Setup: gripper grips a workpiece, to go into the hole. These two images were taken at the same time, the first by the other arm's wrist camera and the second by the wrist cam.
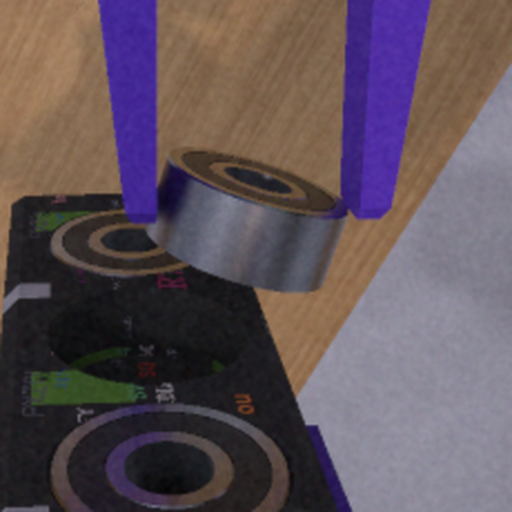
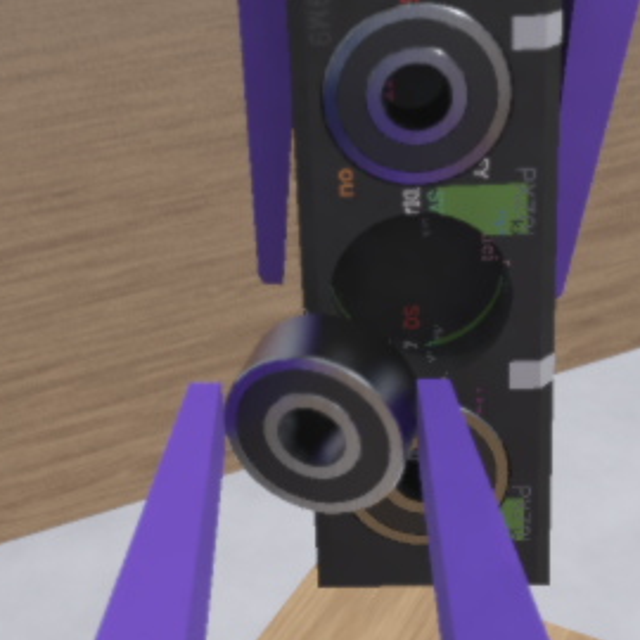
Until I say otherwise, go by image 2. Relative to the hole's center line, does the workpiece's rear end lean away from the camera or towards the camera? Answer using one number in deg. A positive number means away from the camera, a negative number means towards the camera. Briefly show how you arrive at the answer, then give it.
Leading end at [333, 391]
10 mm back along its center line: [312, 434]
If it were straight, that would be at [333, 430]
The difference has a component of 4.0 px away from the camera
At about 6.5 px/mm, that's 4.0 / 6.5 = 0.6 mm
Its rear end leans asin(0.6 / 10) = 3° that way, so its leading end points towards the camera
So: 3
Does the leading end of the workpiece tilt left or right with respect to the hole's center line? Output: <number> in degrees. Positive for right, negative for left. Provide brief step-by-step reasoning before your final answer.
Leading end at [333, 391]
10 mm back along its center line: [312, 434]
If it were straight, that would be at [333, 430]
The difference has a component of 21.5 px left
At about 7.47 px/mm, that's 21.5 / 7.47 = 2.9 mm
Its rear end leans asin(2.9 / 10) = 17° that way, so its leading end points right
So: 17
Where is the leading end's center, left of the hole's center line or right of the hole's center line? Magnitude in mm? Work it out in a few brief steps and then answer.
Leading end at [333, 391], hole at [420, 296]
Gap along the axis ≈ 5.8 mm
Pushed straight in, it lands at [332, 371]
Its miss has a component of 94.4 px left
Scale that way ≈ 6.98 px/mm
Offset = 94.4 / 6.98 = 13.5 mm
So: left, 13.5 mm
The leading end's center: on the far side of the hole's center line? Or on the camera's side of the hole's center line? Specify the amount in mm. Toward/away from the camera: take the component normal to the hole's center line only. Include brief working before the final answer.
Image 2: leading end at [333, 391], hole at [420, 296]
Image 1: leading end at [234, 252], hole at [147, 332]
Let g be the gap along the axis, d the offset away from image 2's camera, and s the offset to the right in image 2
s ≈ -13.5 mm
In image 2 it looks 11.2 mm out along the axis: 0.44 g + 0.89 d + 0.08 s = 11.2
In image 1 it looks 11.1 mm out along the axis: 0.88 g + 0.47 d - 0.06 s = 11.1
Solving: g = 5.9 mm, d = 10.9 mm
So: far side, 10.9 mm
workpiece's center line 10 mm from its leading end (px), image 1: [256, 184]
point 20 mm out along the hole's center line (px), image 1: [147, 188]
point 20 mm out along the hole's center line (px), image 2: [433, 366]
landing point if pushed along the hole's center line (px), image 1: [232, 290]
